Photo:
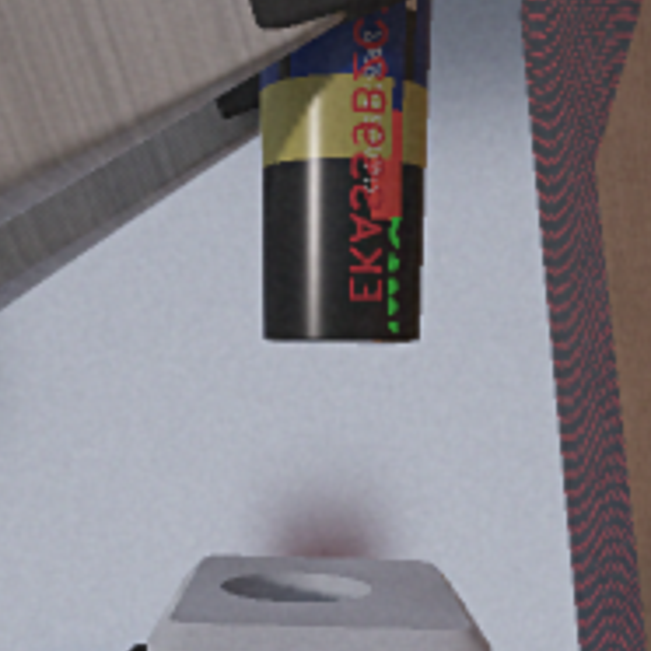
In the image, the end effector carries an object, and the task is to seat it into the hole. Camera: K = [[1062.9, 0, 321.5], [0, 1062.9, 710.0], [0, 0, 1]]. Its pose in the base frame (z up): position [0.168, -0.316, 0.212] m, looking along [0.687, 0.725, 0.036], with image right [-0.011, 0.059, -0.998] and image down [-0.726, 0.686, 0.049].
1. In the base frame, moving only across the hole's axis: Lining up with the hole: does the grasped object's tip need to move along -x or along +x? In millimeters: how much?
Unclear from this view: probably between 6.0 mm -x and 5.0 mm +x. A closer look or another angle would help.
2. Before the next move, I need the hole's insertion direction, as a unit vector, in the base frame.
[-0.48, 0.87, 0.09]
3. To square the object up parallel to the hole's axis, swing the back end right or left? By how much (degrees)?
Right, 1°
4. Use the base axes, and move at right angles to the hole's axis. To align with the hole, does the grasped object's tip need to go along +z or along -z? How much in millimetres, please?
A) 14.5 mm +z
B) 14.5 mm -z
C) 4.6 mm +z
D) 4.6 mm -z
C
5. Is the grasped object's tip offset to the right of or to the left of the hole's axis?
Right
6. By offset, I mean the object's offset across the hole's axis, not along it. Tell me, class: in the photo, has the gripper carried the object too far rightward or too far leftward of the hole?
It has carried it too far rightward.
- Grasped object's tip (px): (341, 342)
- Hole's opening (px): (296, 586)
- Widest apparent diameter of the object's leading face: 156 px
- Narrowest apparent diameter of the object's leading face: 3 px
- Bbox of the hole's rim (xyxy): [221, 572, 371, 602]
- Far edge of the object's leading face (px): (340, 343)
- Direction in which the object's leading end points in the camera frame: [-0.01, 0.95, 0.31]
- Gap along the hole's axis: 29.0 mm
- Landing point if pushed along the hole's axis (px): (333, 587)
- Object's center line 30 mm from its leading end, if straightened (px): (351, 49)
